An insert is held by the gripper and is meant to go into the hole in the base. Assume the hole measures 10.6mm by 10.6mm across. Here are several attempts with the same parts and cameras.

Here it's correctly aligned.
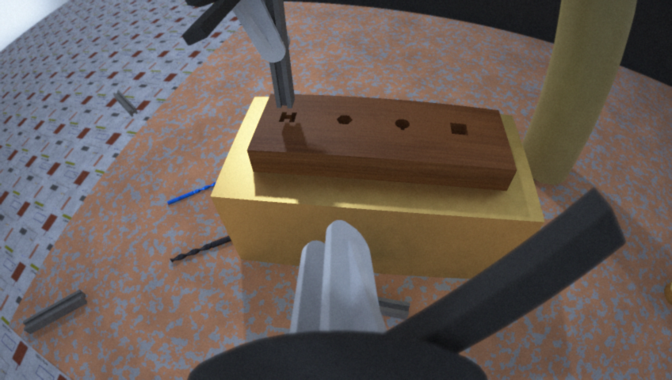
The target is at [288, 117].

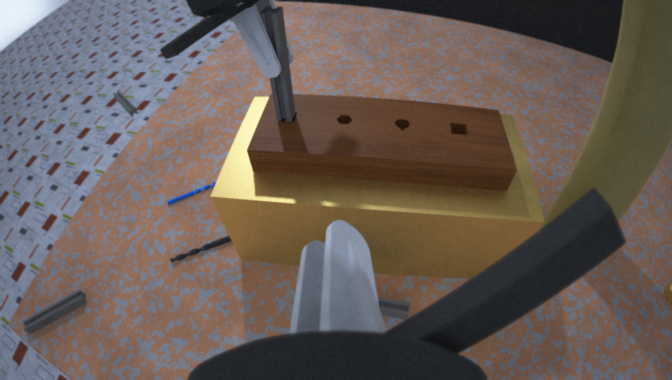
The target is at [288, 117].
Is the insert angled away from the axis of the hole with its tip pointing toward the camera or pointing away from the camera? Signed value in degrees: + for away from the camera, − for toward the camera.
0
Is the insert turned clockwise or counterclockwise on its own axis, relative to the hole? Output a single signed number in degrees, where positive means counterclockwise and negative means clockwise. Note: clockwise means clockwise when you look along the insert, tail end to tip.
-4
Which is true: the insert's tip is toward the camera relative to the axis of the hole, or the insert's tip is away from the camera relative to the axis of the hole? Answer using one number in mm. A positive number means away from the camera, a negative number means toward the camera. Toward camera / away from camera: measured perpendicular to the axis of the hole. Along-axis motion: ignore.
-0.8
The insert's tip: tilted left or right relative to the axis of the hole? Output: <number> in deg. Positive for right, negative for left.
0

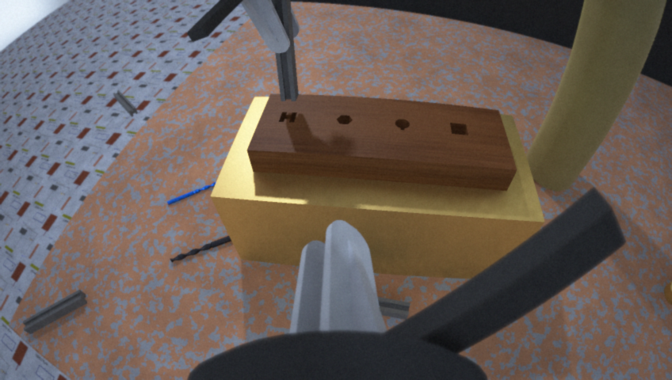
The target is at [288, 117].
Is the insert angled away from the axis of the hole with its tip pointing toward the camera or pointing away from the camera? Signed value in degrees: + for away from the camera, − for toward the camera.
-10
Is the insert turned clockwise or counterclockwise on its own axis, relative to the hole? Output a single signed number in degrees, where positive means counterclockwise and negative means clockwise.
2
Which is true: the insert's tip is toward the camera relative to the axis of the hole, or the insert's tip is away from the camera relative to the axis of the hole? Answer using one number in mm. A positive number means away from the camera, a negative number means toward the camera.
7.5
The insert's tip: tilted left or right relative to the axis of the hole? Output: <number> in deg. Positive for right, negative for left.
-1

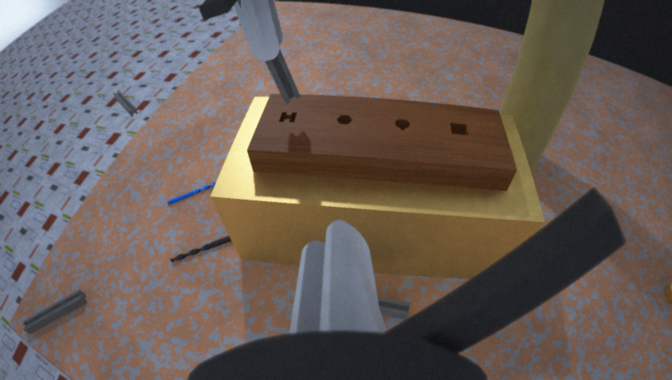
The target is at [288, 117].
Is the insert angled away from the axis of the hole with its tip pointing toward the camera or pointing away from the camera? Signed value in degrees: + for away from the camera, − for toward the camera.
4
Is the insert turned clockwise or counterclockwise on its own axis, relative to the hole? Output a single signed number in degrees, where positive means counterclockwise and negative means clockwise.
32
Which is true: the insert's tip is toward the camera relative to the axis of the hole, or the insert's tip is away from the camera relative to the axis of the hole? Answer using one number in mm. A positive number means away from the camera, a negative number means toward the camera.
-2.9
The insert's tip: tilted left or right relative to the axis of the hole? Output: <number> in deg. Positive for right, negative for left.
13

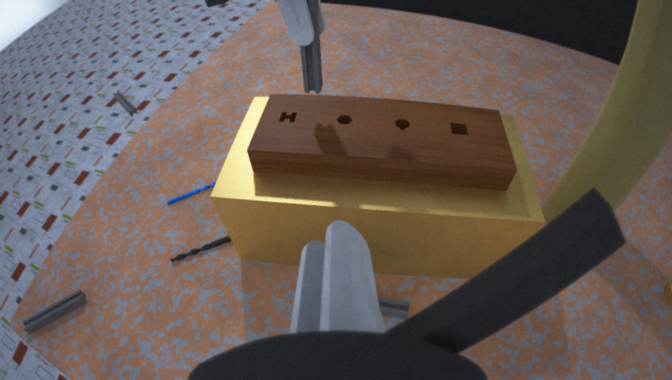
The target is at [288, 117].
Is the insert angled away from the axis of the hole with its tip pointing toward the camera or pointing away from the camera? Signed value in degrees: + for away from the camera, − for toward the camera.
0
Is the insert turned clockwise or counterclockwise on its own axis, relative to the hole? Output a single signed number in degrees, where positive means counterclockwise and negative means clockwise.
-1
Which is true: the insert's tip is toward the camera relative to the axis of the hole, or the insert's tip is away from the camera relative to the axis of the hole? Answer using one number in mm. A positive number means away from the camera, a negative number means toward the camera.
2.6
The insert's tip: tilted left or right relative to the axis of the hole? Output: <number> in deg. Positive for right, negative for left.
0

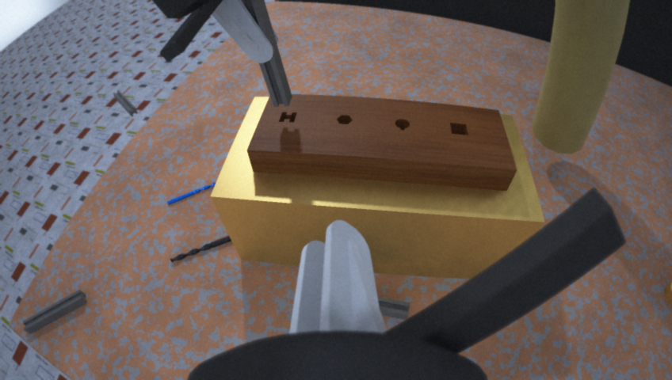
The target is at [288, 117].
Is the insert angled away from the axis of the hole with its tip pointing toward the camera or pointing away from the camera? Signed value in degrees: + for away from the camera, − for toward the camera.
1
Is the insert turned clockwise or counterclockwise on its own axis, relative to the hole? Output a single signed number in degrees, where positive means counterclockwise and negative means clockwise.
0
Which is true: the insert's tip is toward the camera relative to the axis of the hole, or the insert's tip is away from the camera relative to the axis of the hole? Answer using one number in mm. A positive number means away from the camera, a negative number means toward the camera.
-1.6
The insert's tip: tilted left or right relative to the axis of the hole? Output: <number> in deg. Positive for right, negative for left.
7

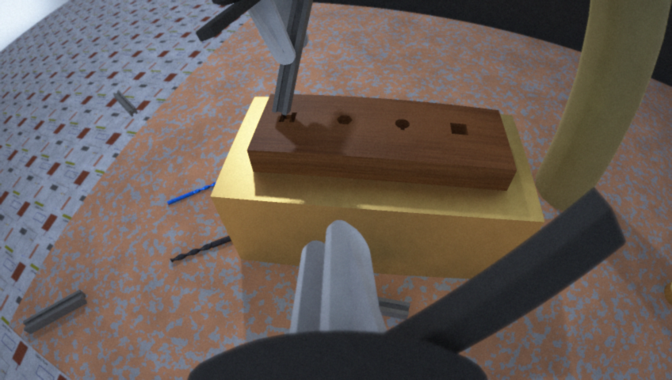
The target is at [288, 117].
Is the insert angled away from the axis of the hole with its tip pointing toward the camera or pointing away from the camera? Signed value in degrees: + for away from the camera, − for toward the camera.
-18
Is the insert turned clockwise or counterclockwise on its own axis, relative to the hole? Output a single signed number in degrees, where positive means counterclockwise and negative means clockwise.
-5
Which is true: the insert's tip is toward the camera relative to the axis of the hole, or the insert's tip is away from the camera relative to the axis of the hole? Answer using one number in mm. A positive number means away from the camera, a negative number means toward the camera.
0.9
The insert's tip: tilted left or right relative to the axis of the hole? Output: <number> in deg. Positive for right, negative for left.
-18

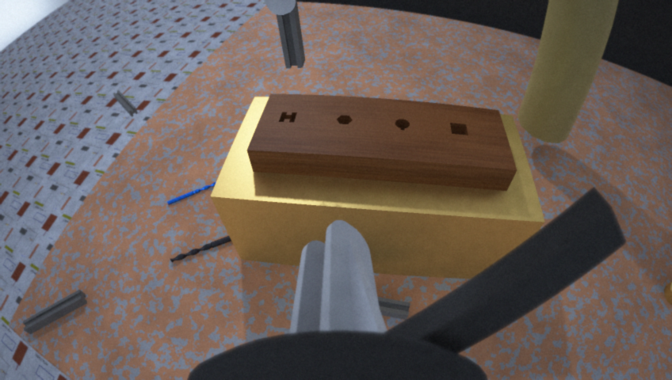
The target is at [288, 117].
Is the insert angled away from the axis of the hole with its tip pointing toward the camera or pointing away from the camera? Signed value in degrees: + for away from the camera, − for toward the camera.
-1
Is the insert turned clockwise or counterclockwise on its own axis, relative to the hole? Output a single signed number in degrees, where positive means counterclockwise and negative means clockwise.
2
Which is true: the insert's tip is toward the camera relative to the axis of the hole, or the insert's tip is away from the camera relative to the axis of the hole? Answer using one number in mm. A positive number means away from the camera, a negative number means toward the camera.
-2.1
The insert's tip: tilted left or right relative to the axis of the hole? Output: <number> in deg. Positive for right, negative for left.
3
